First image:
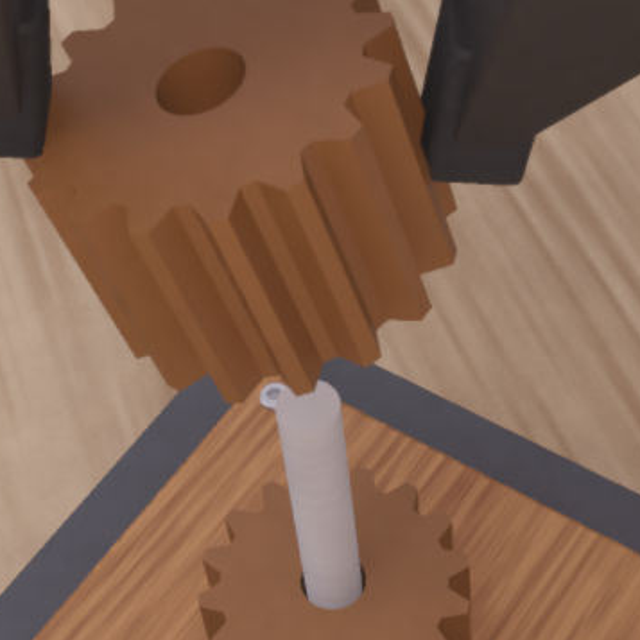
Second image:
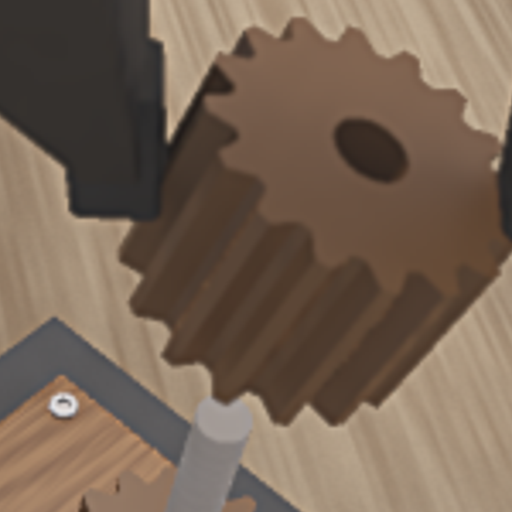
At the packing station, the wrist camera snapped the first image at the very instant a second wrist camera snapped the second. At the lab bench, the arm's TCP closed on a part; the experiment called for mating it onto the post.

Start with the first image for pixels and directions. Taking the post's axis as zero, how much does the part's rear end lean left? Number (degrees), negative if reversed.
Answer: +12
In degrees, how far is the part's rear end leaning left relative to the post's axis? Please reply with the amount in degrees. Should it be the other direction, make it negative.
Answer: +12
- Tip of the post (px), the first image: (307, 405)
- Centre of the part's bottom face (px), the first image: (283, 256)
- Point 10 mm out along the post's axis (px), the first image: (299, 346)
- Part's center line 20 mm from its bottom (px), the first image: (212, 106)
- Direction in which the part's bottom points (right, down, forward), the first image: [0.32, 0.62, 0.72]
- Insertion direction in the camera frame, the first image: [0.12, 0.64, 0.76]
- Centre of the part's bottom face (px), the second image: (270, 290)
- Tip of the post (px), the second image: (224, 418)
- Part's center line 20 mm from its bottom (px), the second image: (357, 170)
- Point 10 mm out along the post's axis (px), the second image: (241, 368)
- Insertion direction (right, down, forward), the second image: [-0.25, 0.61, 0.75]
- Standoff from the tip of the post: 23.9 mm
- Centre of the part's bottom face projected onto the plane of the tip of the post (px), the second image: (226, 418)
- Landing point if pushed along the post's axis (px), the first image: (305, 405)
